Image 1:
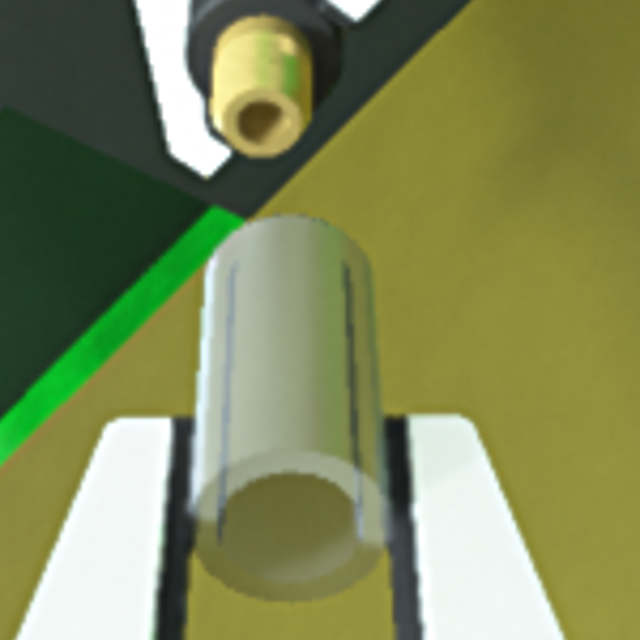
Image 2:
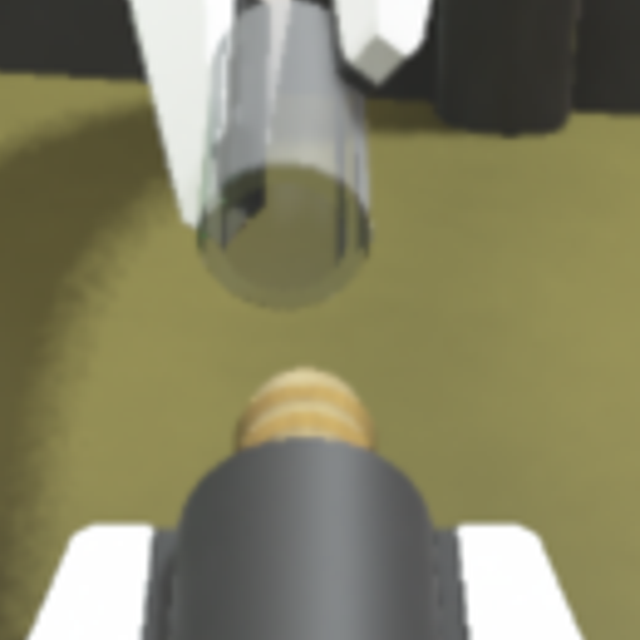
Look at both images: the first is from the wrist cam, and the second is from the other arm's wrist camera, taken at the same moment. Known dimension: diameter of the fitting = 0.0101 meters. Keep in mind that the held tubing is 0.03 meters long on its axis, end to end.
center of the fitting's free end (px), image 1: (261, 122)
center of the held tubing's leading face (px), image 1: (289, 283)
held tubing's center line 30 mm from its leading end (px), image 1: (290, 528)
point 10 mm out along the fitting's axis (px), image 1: (260, 177)
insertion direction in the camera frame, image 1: [-0.02, -0.48, 0.88]
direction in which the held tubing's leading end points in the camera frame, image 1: [-0.02, -0.48, 0.88]
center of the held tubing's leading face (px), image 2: (283, 238)
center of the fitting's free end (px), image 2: (305, 415)
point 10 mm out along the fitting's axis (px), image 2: (305, 335)
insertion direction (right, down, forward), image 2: [0.00, 0.47, -0.88]
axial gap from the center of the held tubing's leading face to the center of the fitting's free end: 27 mm
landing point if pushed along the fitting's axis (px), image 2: (280, 439)
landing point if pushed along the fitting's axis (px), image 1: (289, 122)
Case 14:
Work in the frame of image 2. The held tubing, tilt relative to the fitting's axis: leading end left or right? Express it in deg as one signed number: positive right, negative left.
0
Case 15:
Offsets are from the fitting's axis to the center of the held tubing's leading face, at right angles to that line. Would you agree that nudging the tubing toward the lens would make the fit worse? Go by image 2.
No
